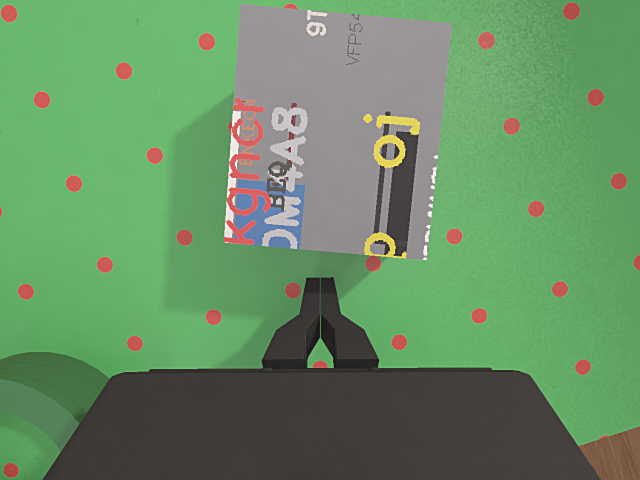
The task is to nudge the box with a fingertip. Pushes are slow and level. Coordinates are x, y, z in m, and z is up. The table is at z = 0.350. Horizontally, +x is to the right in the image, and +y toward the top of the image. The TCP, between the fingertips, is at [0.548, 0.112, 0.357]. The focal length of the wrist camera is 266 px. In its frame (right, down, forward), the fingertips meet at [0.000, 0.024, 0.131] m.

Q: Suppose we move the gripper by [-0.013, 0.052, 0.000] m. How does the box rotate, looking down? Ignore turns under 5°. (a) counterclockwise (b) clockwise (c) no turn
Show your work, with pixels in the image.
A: The push goes from [320, 289] to [294, 182].
In the image, it goes mostly up.
The center of mass is at [332, 150]. Projected to the push's height, it's at [331, 158].
The push's line passes left of the center of mass.
Pushing up, left of the center of mass, turns it clockwise.
Answer: b
